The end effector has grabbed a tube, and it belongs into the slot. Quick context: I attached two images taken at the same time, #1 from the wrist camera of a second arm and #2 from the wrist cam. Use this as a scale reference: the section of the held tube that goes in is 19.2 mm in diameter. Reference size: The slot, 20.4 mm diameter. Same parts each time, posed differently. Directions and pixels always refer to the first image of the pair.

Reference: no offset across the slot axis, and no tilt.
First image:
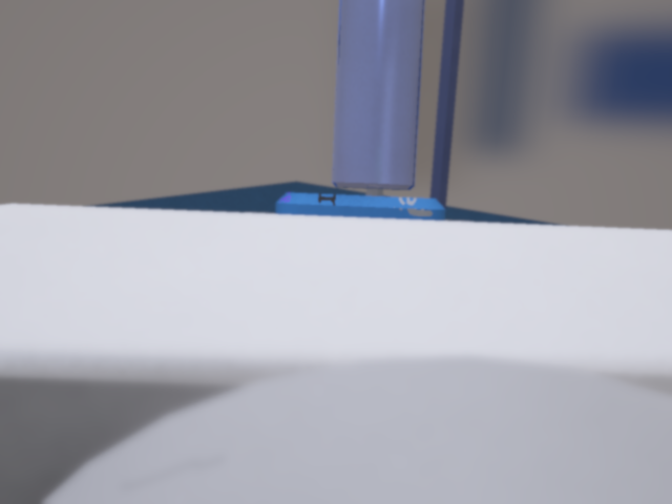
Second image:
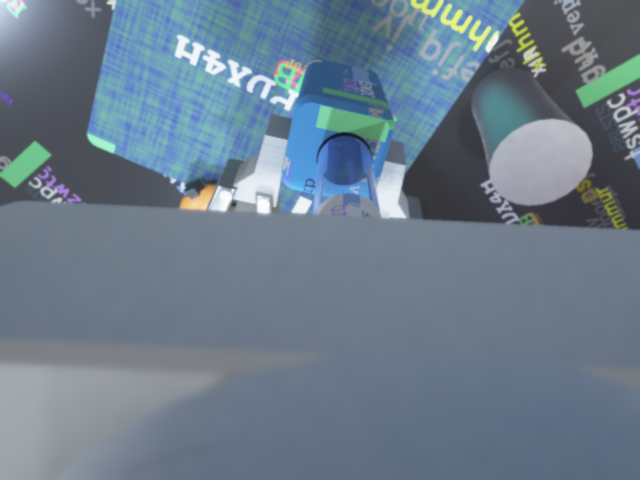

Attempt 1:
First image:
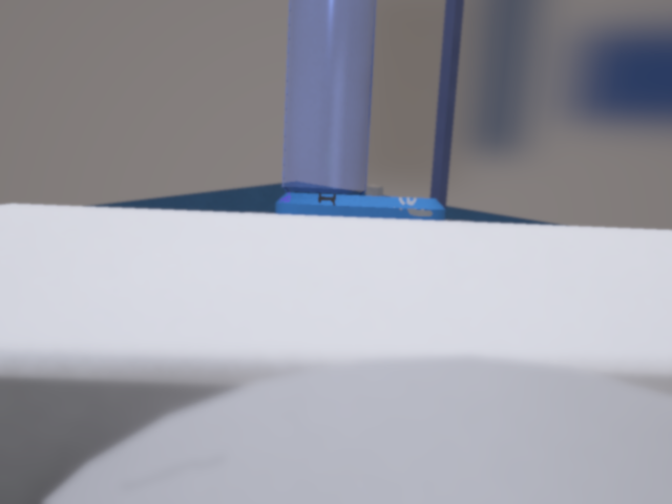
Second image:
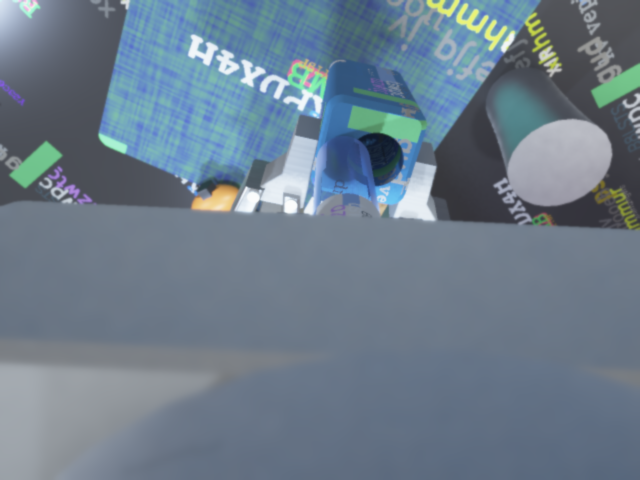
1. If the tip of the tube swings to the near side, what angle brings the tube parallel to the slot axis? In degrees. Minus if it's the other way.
0
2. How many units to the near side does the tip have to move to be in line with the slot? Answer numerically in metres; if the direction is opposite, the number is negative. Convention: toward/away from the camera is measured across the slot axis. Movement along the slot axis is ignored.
-0.0031
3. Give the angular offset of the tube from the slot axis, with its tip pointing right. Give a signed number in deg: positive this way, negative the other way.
0

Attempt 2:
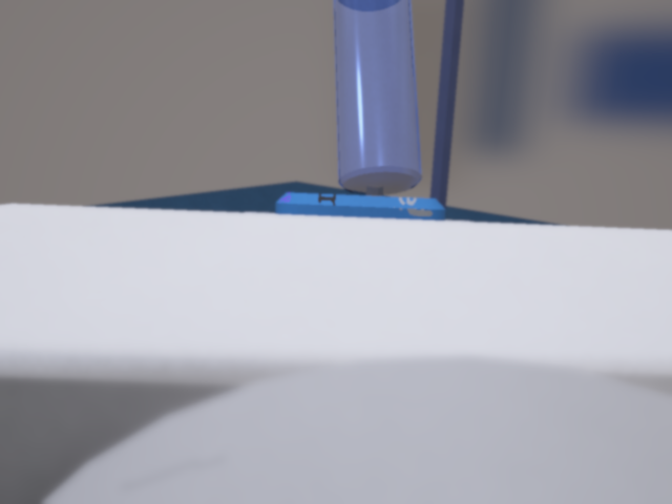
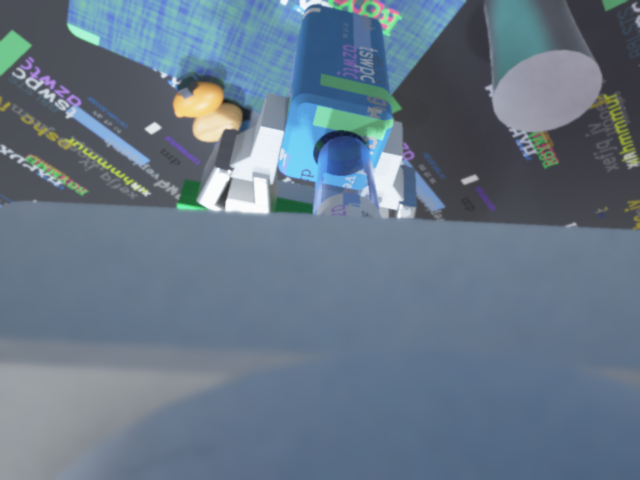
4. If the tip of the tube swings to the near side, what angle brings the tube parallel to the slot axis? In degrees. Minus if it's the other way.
-17
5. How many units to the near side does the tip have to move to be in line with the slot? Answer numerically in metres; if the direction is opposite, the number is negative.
-0.0007
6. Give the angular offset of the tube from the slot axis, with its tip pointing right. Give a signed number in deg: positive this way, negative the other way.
5

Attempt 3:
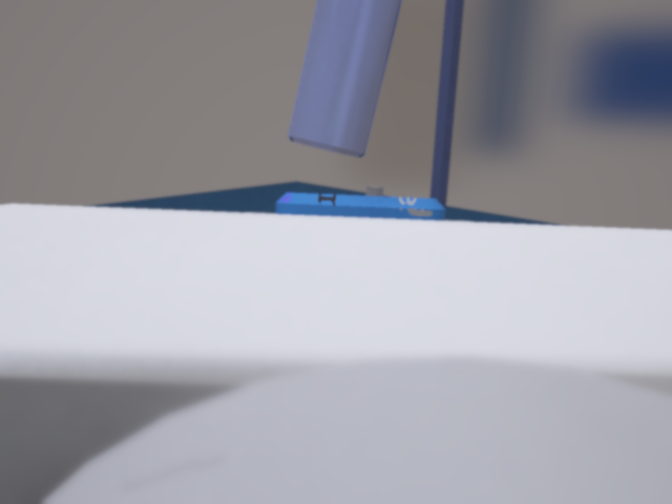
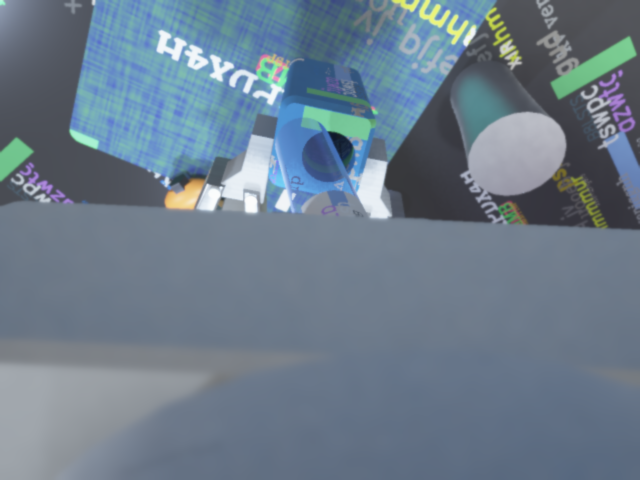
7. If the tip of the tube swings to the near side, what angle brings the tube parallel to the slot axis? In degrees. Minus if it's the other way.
3
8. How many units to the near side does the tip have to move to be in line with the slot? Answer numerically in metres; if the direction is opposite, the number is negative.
0.0070
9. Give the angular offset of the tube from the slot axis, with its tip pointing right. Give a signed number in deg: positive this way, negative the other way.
-11

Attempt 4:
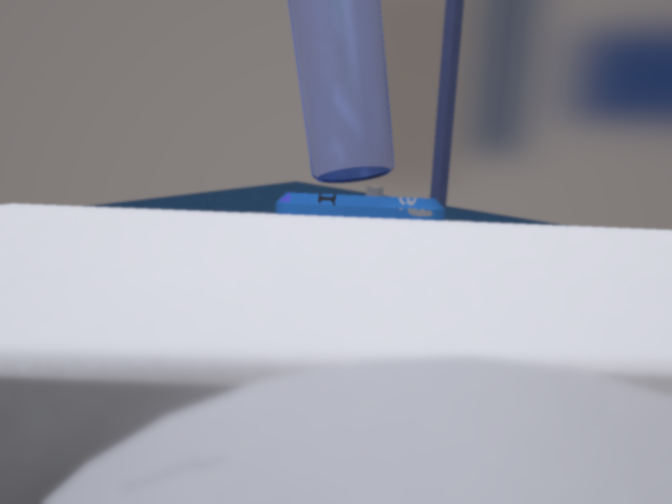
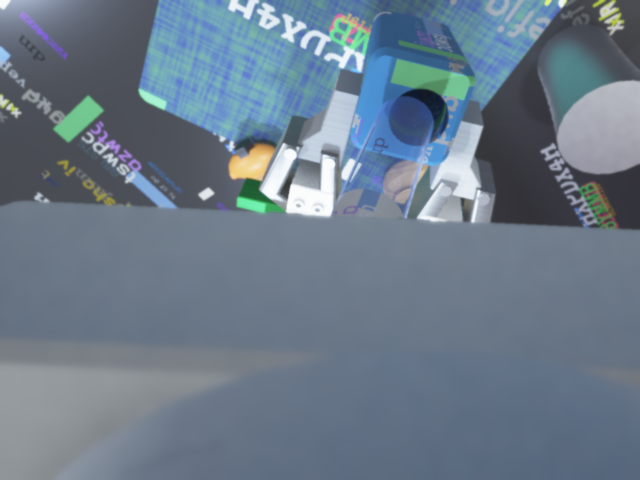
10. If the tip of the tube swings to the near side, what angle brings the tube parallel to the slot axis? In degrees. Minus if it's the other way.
14
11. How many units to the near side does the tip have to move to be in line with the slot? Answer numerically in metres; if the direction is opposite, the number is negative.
-0.0008
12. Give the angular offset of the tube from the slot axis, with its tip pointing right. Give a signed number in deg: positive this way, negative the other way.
9
